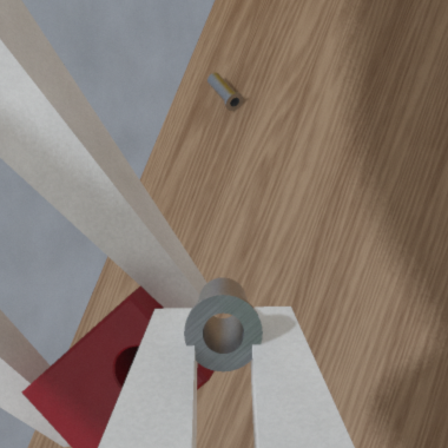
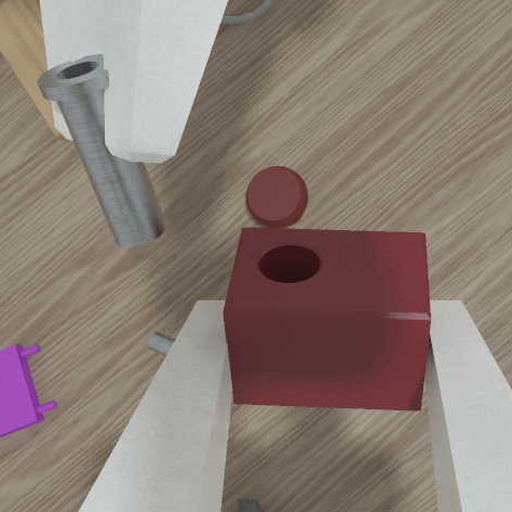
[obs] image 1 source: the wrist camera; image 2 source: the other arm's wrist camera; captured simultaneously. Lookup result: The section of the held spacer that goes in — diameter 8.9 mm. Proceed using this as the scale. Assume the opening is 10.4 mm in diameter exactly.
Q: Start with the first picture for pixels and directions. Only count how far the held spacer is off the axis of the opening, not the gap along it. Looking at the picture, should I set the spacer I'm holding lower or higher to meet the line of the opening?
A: lower

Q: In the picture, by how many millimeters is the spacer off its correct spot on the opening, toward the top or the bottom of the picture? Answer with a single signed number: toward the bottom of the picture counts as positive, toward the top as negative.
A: -16.7 mm
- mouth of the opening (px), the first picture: [139, 371]
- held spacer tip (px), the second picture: [140, 232]
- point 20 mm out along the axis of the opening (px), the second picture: [285, 159]
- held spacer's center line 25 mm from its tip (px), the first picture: [223, 329]
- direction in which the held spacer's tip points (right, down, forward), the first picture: [0.01, -0.19, 0.98]
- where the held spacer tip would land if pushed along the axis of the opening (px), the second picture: [145, 258]
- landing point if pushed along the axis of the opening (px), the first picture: [228, 294]
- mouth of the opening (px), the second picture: [289, 262]
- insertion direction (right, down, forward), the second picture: [0.00, 0.75, 0.67]
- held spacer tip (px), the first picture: [222, 301]

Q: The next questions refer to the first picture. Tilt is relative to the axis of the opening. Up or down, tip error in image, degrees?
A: Down 4°

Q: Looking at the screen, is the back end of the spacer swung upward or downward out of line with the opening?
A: upward
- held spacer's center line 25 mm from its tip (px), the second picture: [85, 89]

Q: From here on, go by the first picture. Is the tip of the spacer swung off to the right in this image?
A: No.

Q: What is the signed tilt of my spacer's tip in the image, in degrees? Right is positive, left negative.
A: -11°

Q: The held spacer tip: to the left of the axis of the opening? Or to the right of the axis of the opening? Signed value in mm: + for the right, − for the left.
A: 18.0

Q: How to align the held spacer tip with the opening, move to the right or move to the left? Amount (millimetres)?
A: left, 18.0 mm
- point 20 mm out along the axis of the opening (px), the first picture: [107, 407]
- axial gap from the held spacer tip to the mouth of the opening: 5.5 mm
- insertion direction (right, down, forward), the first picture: [0.20, -0.26, 0.94]
